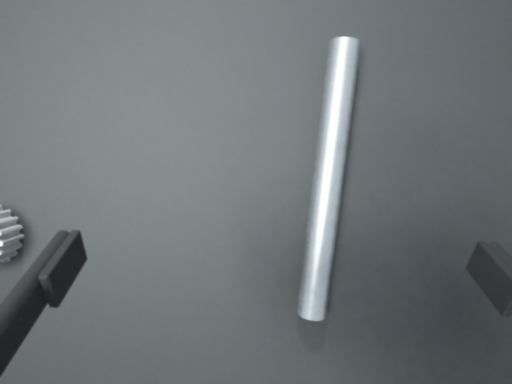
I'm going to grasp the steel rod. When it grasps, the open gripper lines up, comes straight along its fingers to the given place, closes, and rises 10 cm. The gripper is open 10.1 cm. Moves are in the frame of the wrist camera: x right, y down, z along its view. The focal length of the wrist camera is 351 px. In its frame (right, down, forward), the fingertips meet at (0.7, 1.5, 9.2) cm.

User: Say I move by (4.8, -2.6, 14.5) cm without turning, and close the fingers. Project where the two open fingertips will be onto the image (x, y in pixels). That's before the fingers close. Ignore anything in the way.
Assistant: (262, 172) and (411, 177)

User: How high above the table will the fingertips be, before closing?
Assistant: 1.3 cm

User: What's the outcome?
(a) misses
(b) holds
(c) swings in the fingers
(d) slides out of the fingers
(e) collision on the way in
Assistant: b
